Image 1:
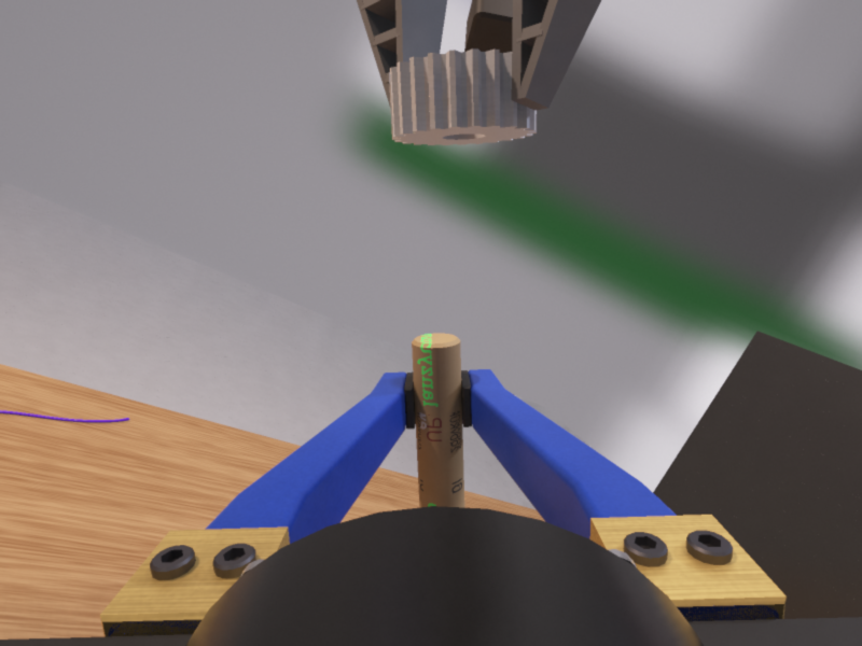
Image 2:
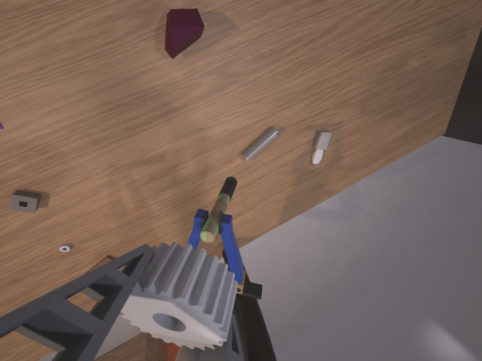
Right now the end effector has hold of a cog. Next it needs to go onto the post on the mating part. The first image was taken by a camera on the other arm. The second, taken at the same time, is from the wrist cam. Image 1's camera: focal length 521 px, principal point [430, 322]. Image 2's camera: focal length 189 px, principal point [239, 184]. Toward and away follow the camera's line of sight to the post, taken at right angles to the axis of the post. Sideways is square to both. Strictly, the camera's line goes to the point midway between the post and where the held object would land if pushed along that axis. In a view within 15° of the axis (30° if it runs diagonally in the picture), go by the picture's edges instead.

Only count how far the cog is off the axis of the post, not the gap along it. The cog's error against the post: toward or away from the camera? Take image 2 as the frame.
Toward

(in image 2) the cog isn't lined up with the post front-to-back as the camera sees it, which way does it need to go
back, away from the camera
